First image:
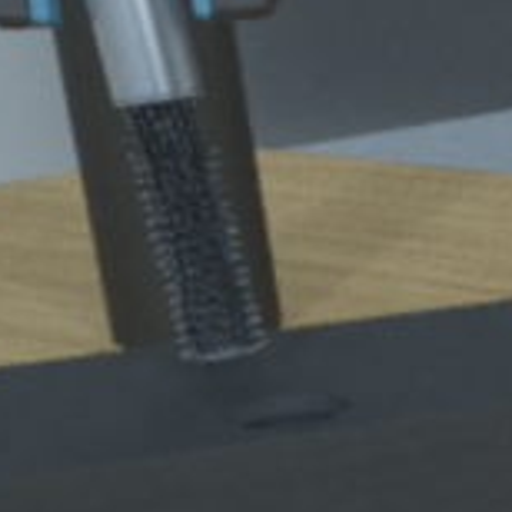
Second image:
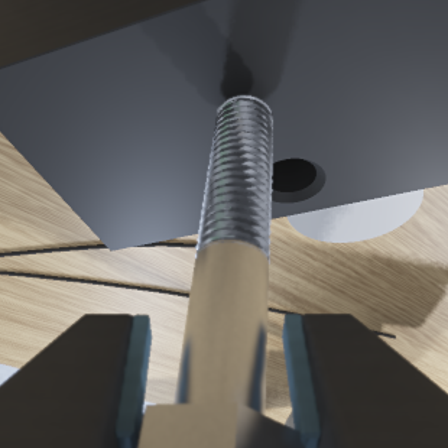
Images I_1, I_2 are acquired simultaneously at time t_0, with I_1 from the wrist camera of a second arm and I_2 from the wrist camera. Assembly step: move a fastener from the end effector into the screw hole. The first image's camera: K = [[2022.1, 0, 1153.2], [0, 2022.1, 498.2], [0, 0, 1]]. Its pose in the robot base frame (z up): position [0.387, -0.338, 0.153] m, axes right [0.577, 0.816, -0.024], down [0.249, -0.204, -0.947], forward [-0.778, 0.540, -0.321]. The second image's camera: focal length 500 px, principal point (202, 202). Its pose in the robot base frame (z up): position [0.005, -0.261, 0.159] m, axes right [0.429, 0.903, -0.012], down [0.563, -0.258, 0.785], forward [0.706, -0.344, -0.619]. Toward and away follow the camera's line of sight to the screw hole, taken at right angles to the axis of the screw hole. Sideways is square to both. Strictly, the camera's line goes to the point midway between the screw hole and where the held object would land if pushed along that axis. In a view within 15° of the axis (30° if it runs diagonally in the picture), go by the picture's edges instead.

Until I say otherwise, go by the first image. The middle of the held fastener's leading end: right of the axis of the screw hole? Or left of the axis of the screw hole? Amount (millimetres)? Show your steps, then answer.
Leading end at (226, 353), screw hole at (286, 410)
Gap along the axis ≈ 2.9 mm
Pushed straight in, it lands at (229, 372)
Its miss has a component of 49.3 px left
Scale that way ≈ 7.66 px/mm
Offset = 49.3 / 7.66 = 6.4 mm
Answer: left, 6.4 mm

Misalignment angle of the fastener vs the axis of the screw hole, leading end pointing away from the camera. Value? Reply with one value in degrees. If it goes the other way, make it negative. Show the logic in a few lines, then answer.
If it were straight, the fastener would be seen about 77° from end-on
It's seen about 83° from end-on
Its rear end leans 83 - 77 = 6° away from the camera, so its leading end points towards the camera
Answer: -6

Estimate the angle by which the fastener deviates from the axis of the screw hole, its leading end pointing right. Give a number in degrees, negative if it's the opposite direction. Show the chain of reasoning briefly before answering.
Leading end at (226, 353)
30 mm back along its center line: (172, 149)
If it were straight, that would be at (190, 148)
The difference has a component of 17.8 px left
At about 7.72 px/mm, that's 17.8 / 7.72 = 2.3 mm
Its rear end leans asin(2.3 / 30) = 4° that way, so its leading end points right
Answer: 4

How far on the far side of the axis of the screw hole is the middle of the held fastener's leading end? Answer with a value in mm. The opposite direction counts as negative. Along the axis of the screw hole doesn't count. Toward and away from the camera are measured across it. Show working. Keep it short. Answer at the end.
The first image: leading end at (226, 353), screw hole at (286, 410)
The second image: leading end at (244, 117), screw hole at (290, 182)
Let g be the gap along the axis, d the offset away from the first image's camera, and s the offset to the right in the first image
s ≈ -6.4 mm
In the first image it looks 9.3 mm out along the axis: 0.97 g + 0.25 d = 9.3
In the second image it looks -14.6 mm out along the axis: 0.77 g - 0.64 d - 0.03 s = -14.6
Solving: g = 2.8 mm, d = 26.4 mm
Answer: 26.4
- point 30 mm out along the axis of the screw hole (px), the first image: (249, 192)
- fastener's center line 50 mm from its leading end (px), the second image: (225, 337)
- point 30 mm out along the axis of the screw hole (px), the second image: (304, 290)
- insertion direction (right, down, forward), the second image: [0.01, -0.79, 0.62]
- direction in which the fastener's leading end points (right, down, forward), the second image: [0.11, -0.73, 0.67]
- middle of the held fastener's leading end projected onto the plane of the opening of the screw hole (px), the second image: (244, 107)
